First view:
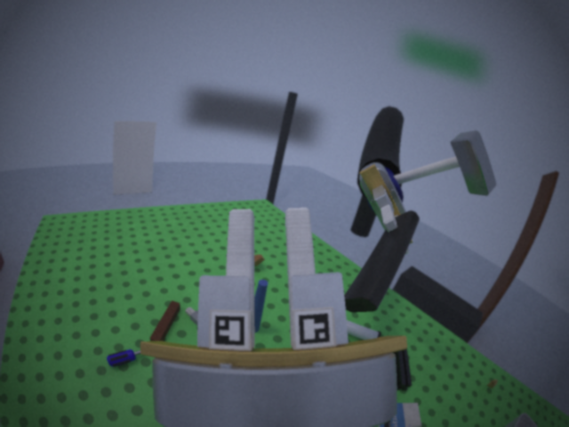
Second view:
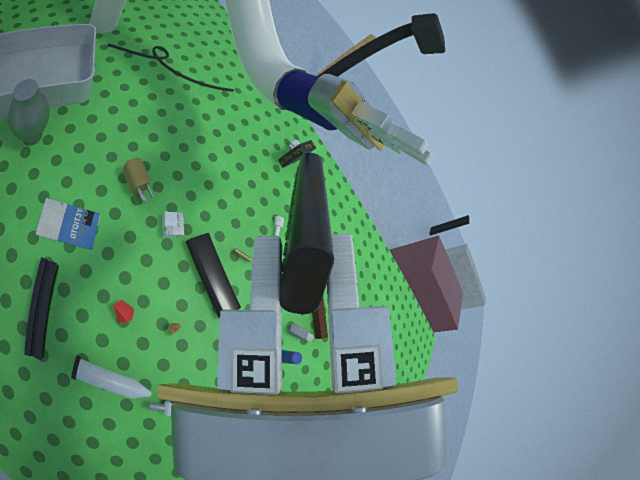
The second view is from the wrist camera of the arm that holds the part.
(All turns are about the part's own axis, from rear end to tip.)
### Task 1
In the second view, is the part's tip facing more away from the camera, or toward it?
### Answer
away

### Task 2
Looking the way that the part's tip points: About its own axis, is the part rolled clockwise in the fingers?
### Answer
yes

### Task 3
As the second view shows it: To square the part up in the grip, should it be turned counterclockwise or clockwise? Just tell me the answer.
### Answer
counterclockwise

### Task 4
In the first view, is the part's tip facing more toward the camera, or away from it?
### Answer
toward
